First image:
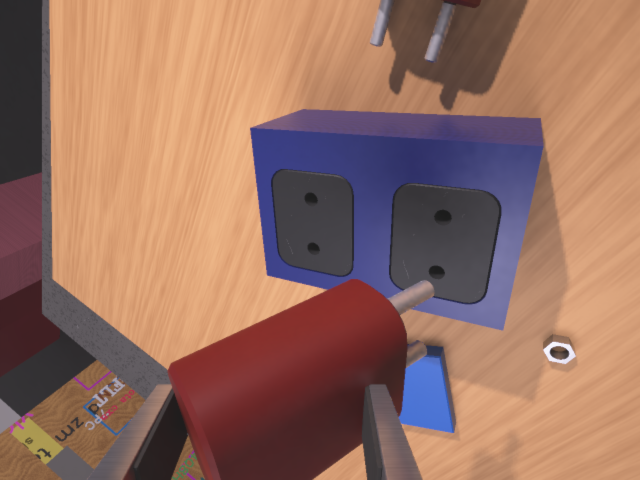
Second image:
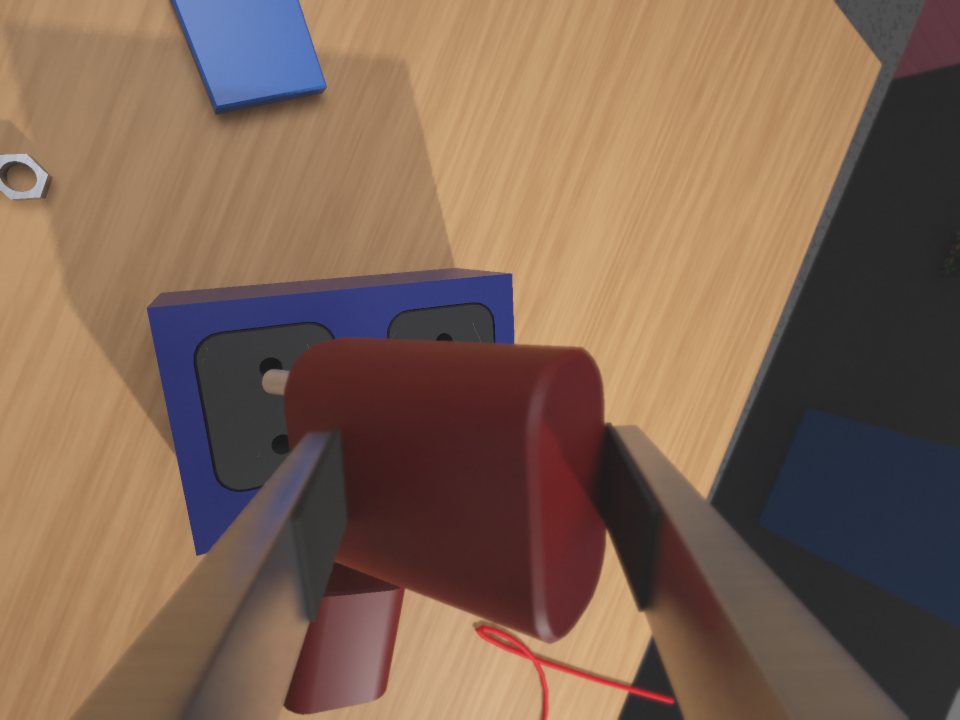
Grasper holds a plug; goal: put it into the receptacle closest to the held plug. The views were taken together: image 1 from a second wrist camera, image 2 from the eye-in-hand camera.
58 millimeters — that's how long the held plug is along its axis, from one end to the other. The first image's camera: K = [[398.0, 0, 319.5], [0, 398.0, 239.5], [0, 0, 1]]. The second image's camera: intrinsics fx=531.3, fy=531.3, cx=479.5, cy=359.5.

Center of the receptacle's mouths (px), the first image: [439, 245]
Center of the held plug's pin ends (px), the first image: [425, 318]
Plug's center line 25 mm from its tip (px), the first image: [345, 366]
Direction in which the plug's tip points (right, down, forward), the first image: [0.82, -0.32, 0.48]
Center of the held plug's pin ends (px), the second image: [278, 432]
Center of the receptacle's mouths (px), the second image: [276, 406]
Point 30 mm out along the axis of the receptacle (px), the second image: [295, 450]
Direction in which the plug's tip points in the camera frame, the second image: [-0.83, -0.05, 0.55]
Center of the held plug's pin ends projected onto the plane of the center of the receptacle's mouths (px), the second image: [262, 390]
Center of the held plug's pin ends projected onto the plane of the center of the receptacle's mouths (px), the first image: [446, 260]

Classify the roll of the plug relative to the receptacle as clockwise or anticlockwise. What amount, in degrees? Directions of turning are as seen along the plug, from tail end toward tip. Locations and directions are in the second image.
Clockwise, 2°

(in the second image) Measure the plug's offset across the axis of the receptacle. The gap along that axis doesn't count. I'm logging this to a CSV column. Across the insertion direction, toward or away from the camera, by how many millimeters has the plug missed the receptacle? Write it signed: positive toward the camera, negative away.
5

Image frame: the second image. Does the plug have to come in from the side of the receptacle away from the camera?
No
